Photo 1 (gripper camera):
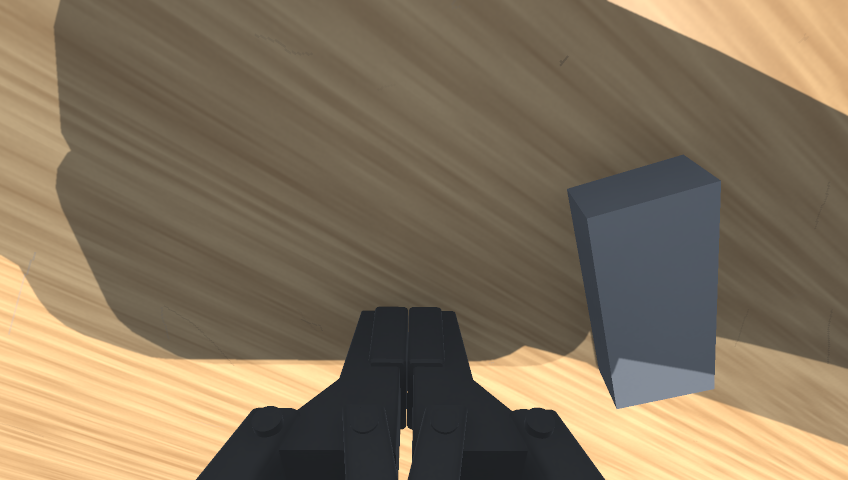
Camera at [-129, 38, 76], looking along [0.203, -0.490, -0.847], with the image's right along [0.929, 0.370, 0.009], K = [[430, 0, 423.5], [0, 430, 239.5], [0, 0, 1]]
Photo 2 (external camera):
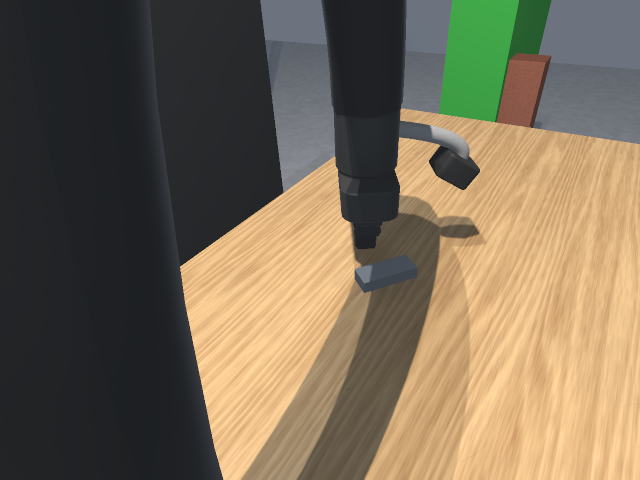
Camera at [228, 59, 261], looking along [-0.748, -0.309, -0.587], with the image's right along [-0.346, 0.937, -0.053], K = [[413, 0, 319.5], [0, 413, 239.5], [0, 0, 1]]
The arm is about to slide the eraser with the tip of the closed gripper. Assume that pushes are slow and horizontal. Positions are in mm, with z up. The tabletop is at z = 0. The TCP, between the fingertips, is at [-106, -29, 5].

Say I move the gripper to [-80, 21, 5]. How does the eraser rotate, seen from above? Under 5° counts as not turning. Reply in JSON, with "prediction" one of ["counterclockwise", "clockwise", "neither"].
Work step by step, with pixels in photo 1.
The push goes from [408, 341] to [636, 194].
In photo 1, it goes mostly right.
The center of mass is at [646, 296].
The push's line passes above the center of mass.
Pushing right, above the center of mass, turns it clockwise.
Answer: {"prediction": "clockwise"}

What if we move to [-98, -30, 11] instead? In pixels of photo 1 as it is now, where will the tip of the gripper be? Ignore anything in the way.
[437, 371]
